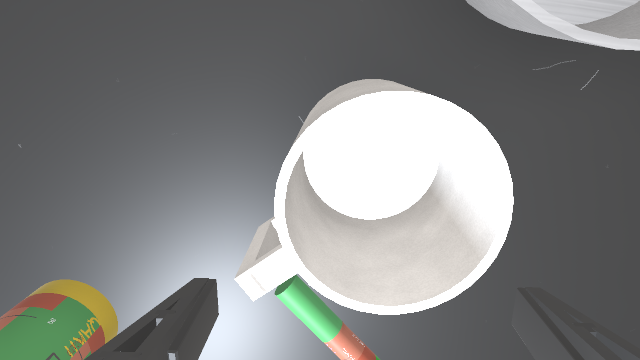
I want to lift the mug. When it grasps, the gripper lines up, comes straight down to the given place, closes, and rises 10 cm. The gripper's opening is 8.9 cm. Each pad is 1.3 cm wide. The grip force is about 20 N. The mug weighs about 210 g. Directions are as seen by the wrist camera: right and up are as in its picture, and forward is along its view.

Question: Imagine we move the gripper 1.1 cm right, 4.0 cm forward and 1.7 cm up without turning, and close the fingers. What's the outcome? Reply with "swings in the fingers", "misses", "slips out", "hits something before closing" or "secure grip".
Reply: secure grip

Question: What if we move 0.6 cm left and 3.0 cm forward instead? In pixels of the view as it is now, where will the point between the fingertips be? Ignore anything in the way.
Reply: (340, 277)

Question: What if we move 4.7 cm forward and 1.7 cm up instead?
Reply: (352, 226)

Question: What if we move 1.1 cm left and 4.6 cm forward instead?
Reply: (324, 268)
